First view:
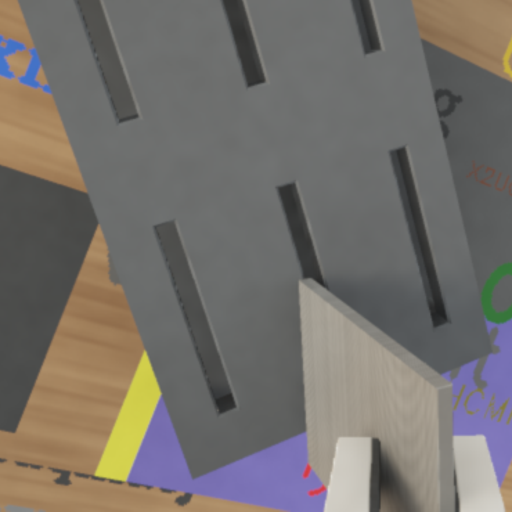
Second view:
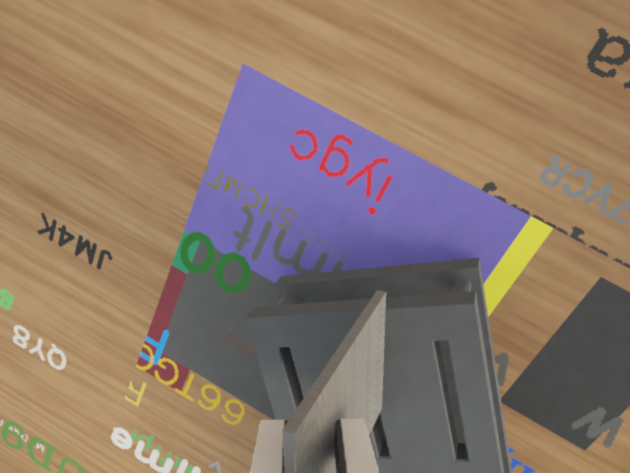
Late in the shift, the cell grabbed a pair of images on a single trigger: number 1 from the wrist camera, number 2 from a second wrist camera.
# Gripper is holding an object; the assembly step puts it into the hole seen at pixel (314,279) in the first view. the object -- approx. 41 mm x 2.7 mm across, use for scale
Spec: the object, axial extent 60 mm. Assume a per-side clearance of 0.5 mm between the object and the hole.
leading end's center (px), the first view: (309, 371)
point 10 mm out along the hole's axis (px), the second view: (364, 424)
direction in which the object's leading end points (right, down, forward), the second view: [0.40, -0.37, 0.84]
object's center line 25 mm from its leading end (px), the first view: (354, 420)
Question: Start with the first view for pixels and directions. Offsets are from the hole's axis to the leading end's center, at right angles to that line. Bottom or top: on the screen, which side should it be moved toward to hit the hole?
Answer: top
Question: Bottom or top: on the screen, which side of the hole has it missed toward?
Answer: bottom
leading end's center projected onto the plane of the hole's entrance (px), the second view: (380, 350)
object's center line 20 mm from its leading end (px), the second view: (357, 392)
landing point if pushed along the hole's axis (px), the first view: (308, 370)
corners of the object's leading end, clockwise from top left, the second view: (377, 289), (386, 291), (382, 407), (374, 405)
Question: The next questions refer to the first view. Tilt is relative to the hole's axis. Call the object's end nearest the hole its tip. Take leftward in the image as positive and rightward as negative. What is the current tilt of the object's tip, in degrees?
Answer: 6°
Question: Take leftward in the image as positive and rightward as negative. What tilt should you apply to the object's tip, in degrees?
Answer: -6°
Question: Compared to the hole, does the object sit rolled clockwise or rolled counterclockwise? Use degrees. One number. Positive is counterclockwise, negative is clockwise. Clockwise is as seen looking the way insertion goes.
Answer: -13
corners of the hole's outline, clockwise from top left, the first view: (278, 188), (295, 182), (347, 363), (332, 370)
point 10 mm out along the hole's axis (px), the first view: (326, 294)
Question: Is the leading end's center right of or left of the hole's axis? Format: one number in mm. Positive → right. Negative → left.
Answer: -1.8
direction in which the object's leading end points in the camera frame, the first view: [-0.45, -0.14, 0.88]
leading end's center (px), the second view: (379, 351)
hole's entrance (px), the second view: (371, 403)
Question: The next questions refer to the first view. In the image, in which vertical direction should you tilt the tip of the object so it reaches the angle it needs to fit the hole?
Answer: Up
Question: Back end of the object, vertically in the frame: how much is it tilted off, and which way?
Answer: 2°, up
